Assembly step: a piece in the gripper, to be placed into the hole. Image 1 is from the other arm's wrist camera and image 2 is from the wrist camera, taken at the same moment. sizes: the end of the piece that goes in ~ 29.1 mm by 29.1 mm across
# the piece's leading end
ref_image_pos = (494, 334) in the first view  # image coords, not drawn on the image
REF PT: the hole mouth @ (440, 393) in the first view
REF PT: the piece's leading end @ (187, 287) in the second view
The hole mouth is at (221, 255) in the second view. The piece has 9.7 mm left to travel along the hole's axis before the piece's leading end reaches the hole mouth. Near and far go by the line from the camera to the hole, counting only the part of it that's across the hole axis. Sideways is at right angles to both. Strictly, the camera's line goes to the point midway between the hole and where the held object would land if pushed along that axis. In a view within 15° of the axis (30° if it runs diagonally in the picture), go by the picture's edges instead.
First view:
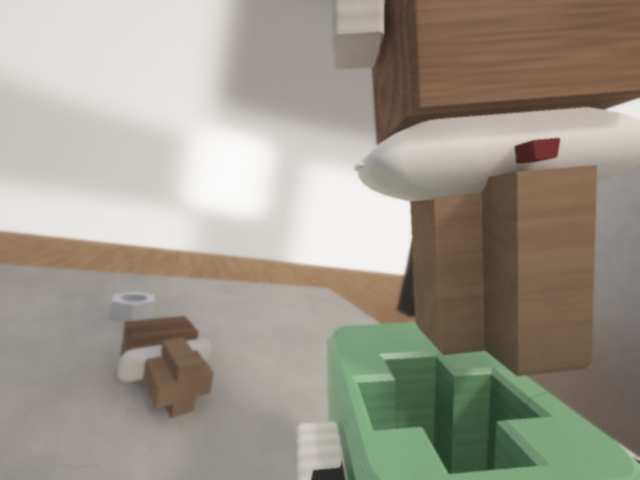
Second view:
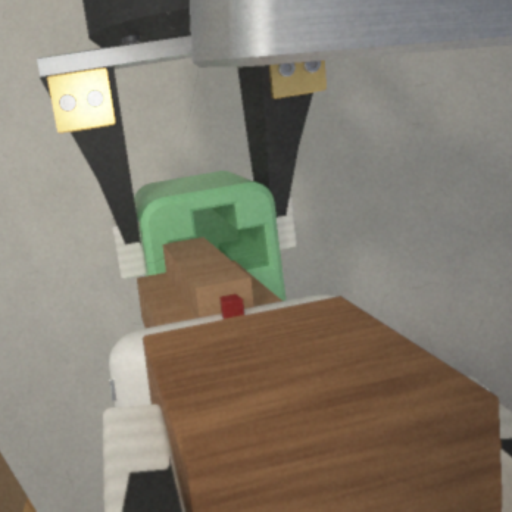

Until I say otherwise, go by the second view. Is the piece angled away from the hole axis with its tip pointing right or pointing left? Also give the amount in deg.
Left, 4 degrees
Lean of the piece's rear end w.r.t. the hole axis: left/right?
Right
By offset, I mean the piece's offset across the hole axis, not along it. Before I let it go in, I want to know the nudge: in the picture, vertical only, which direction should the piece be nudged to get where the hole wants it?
Up
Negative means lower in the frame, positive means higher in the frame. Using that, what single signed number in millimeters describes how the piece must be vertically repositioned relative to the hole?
+6.0 mm
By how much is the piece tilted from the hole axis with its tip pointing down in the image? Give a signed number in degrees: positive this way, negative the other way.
1
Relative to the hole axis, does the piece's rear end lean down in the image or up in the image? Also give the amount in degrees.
Up, 1 degree
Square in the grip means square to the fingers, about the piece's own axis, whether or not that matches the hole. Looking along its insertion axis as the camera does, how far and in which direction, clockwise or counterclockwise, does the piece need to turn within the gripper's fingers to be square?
It needs to turn 6° clockwise in the fingers.
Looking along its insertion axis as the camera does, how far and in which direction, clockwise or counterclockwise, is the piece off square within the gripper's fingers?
It's 6° counterclockwise off square in the fingers.
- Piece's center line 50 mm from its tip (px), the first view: (490, 84)
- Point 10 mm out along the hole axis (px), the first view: (442, 345)
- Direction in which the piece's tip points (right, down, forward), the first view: [0.09, 0.99, 0.12]
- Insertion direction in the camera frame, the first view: [0.02, 0.99, 0.11]
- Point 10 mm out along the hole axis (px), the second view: (231, 266)
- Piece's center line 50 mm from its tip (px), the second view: (270, 404)
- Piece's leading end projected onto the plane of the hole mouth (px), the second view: (180, 274)
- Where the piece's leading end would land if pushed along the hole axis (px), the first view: (492, 377)
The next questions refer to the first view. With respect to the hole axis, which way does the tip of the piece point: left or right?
Right
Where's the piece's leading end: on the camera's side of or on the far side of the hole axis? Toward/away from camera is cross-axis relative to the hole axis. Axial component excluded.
Far side
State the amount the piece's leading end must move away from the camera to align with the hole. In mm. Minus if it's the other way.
-10.7
